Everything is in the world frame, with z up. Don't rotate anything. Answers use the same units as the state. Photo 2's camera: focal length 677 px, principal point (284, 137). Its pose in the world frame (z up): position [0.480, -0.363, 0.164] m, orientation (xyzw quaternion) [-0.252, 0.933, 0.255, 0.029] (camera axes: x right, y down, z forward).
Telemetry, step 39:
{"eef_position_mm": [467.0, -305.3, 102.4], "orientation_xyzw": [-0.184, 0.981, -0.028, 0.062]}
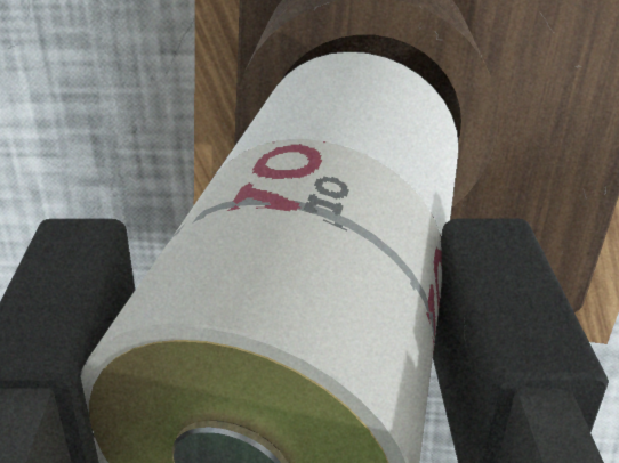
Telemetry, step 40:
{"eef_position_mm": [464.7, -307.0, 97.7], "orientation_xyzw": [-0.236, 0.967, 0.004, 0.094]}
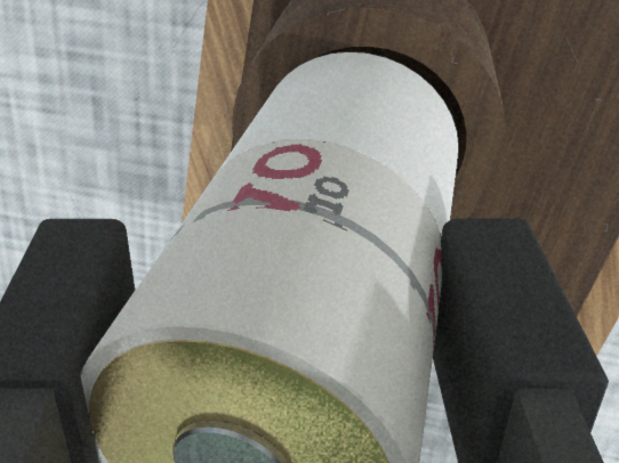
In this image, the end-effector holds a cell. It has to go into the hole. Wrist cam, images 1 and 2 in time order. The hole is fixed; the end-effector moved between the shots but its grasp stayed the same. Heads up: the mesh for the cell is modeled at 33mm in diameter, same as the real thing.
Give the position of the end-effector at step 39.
[467.0, -305.3, 102.4]
